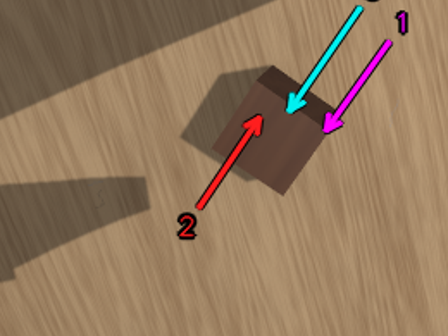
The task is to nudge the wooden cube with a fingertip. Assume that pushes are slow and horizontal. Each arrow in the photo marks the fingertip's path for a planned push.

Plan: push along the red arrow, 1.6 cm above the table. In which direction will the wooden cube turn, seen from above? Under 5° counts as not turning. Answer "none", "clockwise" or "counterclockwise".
clockwise
